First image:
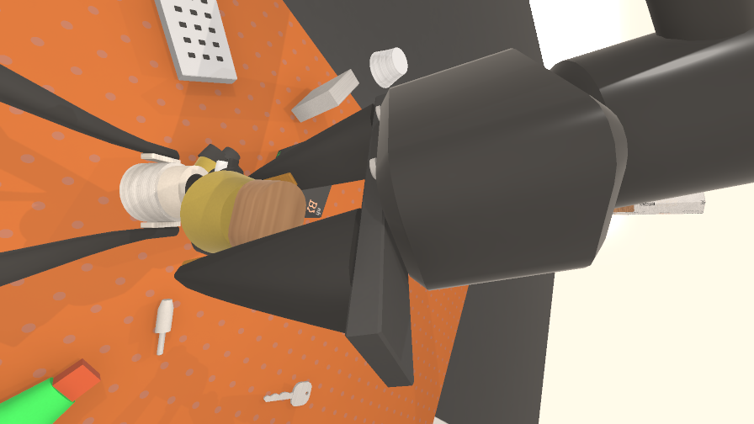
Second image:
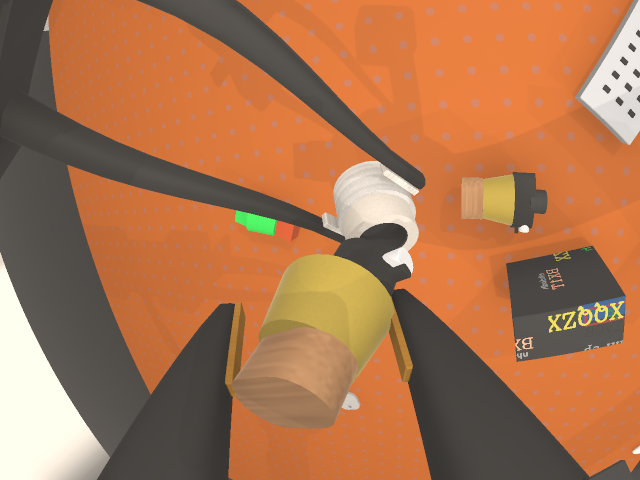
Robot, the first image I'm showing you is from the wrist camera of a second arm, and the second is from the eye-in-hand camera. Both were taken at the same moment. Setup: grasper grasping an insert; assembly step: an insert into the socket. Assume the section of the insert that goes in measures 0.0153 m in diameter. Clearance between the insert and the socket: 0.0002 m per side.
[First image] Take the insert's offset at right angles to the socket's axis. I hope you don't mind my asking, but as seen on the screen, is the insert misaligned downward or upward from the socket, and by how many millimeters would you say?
Downward, 7 mm

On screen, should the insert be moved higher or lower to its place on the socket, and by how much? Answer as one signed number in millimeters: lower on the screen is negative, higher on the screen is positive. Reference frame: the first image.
+7 mm

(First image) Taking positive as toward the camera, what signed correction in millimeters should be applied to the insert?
-4 mm

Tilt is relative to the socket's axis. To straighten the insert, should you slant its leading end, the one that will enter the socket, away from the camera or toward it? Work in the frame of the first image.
toward

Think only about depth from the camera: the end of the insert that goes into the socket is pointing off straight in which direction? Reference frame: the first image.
Away from the camera

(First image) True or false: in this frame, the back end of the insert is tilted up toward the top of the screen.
False

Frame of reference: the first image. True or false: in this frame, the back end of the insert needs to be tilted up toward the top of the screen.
True
